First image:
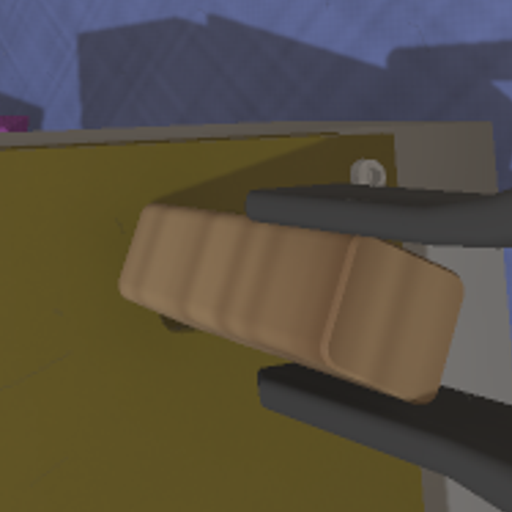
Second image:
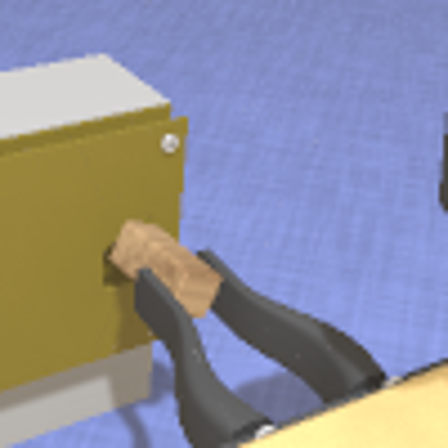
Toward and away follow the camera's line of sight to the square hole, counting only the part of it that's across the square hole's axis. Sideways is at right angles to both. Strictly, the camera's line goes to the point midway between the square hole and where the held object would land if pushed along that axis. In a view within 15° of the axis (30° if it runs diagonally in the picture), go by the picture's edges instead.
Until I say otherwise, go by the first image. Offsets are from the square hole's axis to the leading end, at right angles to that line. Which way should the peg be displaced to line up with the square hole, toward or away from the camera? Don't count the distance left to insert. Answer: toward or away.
away
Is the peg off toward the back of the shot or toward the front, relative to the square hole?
Toward the front
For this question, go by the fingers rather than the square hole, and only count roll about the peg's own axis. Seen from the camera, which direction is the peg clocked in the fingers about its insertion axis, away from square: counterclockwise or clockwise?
clockwise
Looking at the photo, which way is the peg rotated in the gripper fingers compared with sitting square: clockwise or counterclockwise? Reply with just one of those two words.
clockwise
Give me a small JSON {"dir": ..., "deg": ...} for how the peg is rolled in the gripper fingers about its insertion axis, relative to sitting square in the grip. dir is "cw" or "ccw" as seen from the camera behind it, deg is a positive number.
{"dir": "cw", "deg": 25}
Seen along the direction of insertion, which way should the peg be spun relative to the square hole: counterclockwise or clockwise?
It should be spun counterclockwise.
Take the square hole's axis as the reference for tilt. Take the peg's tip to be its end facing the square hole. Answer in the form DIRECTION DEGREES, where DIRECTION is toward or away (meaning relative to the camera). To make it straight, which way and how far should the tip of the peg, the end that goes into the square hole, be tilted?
toward 3
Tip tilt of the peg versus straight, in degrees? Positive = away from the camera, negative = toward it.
+3°
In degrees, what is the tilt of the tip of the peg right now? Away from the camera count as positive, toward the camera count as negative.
+3°
